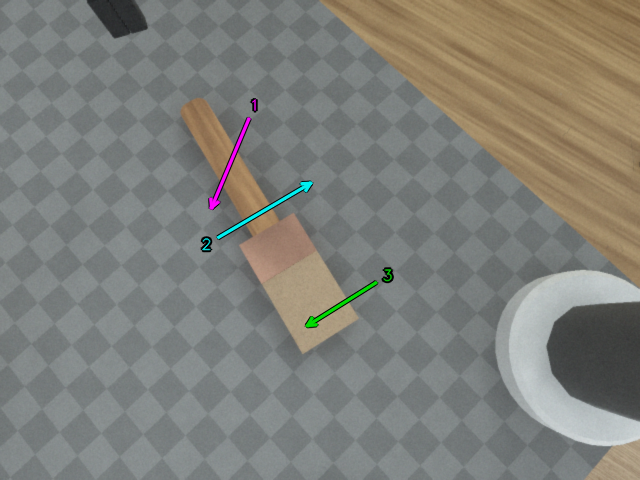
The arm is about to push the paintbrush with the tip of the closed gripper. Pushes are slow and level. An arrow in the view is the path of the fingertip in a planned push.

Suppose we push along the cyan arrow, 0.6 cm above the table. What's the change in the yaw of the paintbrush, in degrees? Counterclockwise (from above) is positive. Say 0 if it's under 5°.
-38
